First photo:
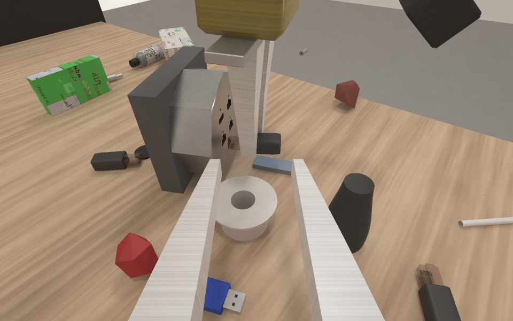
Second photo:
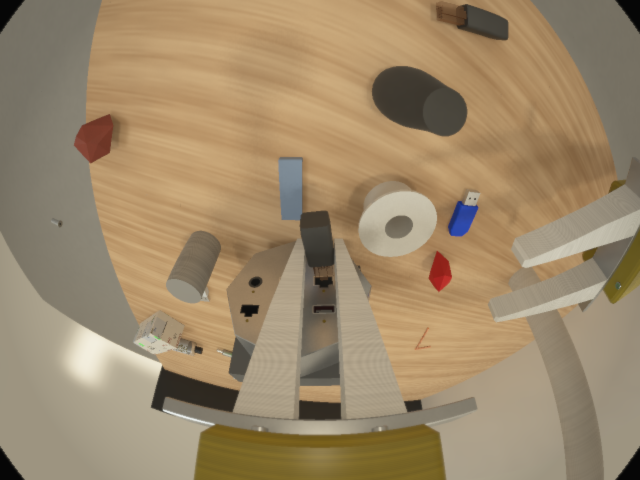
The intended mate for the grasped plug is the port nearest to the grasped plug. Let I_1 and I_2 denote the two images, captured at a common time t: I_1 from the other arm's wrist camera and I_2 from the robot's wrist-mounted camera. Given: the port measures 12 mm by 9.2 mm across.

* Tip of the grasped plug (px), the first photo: [229, 142]
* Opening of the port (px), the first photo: [223, 139]
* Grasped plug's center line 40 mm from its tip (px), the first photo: [274, 143]
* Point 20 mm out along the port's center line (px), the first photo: [245, 142]
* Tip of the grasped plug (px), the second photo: [324, 273]
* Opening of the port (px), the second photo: [323, 280]
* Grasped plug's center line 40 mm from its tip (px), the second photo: [315, 227]
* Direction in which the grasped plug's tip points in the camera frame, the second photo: [0.13, 0.71, 0.69]
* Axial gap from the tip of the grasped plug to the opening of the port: 4.8 mm
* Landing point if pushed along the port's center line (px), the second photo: [324, 278]
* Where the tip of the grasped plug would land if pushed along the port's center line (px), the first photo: [224, 142]

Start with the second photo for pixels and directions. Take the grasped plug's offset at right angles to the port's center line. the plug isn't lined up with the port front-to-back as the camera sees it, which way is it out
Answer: back, away from the camera

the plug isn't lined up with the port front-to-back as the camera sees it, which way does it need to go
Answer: forward, toward the camera

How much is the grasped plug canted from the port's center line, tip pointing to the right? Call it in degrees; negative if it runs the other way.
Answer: 4
